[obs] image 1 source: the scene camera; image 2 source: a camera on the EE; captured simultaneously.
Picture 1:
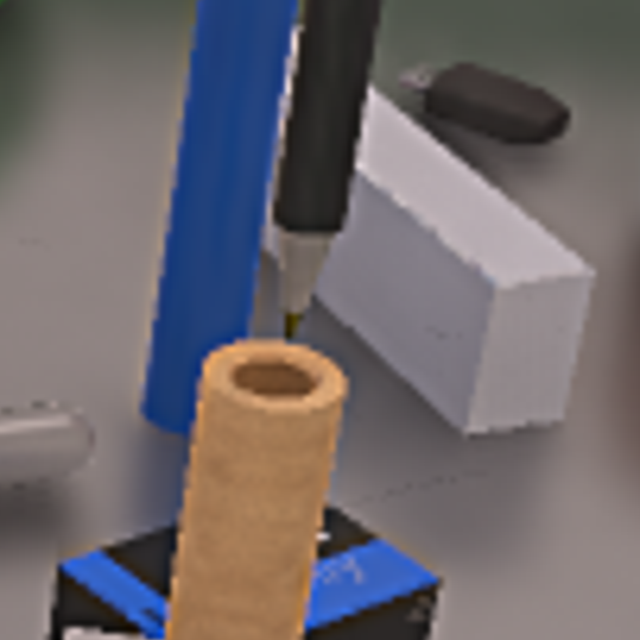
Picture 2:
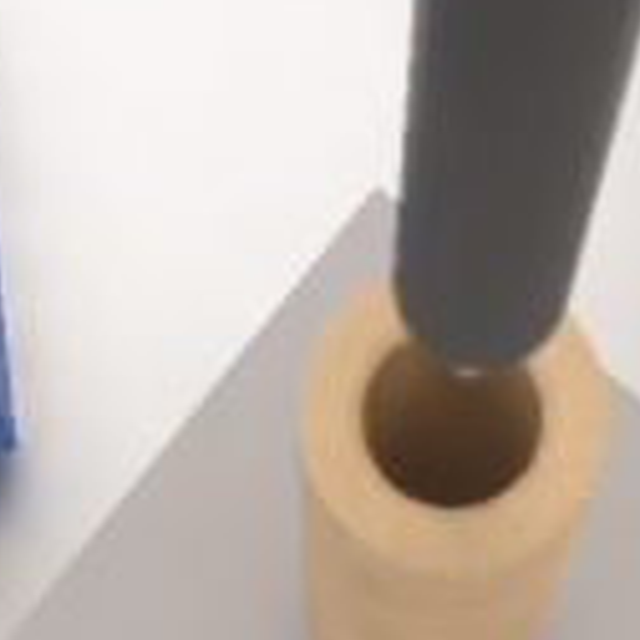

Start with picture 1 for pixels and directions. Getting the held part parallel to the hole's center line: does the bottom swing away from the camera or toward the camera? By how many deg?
0 deg
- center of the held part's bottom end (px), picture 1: [289, 337]
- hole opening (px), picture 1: [274, 375]
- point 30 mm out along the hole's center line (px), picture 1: [316, 109]
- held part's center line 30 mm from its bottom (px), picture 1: [332, 67]
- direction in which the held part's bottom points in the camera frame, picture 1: [-0.06, 0.80, 0.60]
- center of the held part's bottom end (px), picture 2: [466, 371]
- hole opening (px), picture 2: [452, 414]
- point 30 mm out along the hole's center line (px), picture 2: [487, 204]
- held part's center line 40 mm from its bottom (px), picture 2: [524, 31]
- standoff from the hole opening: 5 mm
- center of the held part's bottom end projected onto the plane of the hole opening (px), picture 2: [461, 397]
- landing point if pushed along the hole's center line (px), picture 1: [283, 375]

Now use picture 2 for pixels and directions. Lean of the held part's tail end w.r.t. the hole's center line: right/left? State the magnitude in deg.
0 deg

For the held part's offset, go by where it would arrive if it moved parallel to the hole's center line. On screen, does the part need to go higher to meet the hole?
No

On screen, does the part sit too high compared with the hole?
Yes
